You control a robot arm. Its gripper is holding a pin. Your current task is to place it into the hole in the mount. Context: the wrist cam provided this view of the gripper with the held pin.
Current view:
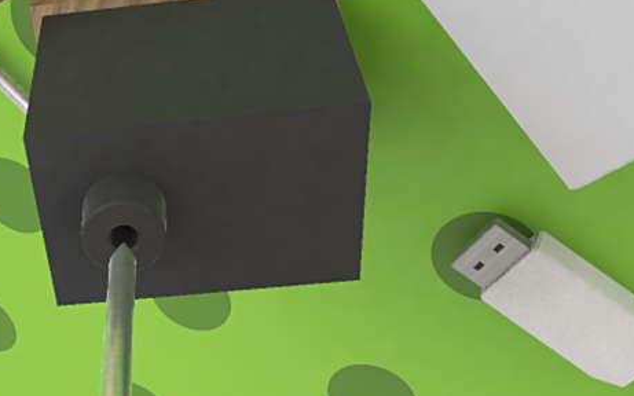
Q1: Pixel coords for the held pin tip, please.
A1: [123, 244]

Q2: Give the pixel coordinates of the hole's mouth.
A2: [123, 239]

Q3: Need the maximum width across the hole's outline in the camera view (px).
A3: 30 px

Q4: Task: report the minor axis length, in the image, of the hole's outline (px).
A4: 25 px

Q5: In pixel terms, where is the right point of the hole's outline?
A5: [138, 239]

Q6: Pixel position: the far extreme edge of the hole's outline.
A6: [123, 251]

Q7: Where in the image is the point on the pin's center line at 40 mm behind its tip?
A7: [116, 385]

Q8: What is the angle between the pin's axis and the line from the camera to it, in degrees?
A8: 27°

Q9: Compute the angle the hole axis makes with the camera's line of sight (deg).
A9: 35°

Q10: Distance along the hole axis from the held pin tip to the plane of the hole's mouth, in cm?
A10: 0.17 cm

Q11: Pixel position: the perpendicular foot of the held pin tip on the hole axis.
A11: [123, 245]

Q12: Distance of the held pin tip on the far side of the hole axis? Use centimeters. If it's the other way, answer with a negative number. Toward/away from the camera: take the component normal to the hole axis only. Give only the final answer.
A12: -0.01

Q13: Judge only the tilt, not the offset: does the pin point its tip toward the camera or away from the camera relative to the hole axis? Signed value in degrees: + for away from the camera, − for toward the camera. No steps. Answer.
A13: 8

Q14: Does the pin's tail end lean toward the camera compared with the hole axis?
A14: yes

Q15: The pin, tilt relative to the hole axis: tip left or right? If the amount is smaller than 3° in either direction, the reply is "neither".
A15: neither
